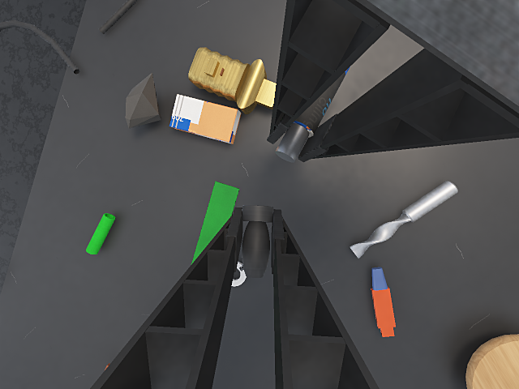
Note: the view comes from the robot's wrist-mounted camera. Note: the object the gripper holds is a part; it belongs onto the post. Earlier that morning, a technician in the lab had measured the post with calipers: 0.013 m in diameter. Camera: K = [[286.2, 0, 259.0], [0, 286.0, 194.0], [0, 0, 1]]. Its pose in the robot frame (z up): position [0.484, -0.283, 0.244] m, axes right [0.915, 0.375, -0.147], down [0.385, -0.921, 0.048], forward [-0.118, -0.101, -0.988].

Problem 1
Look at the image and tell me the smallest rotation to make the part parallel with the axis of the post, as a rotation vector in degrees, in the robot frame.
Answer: [-2, -5, -25]
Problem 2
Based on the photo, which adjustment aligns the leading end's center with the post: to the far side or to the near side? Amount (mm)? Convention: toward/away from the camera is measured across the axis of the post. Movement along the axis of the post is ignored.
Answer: near side, 2.2 mm
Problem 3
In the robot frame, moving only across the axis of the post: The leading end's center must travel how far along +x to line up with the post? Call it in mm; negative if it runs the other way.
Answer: 0.1
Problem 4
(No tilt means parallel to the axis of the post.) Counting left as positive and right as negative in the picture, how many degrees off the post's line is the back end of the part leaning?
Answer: -25°
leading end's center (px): (258,206)
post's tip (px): (284,156)
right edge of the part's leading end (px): (273,207)
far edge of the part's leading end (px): (257,207)
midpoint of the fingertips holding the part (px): (257,223)
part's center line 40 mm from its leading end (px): (254,276)
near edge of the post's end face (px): (286,154)
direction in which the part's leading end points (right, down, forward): [0.05, -0.99, 0.12]
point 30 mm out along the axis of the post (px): (260,201)
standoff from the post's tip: 33.2 mm
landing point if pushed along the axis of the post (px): (284,157)
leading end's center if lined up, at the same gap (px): (258,206)
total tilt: 25°
